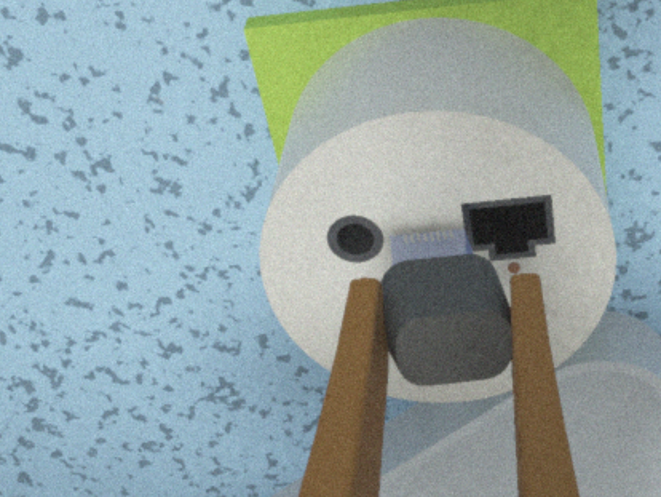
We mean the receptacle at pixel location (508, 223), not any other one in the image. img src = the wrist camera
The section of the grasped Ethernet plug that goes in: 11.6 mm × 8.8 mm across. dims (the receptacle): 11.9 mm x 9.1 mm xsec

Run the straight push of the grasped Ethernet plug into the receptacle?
Not yet. Swing the grasped Ethernet plug's back end 8° left and 11° farther from the camera, pivoting on its leading end. Roll it 5° counterclockwise, as seen from its back end. Move the grasped Ethernet plug 1.3 cm right and 0.2 cm closer to the camera. Then push it straight in.
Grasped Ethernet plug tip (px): [428, 251]
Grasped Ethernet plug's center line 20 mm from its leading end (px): [443, 306]
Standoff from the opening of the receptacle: 0.4 cm
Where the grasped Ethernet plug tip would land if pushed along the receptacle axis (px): [429, 236]
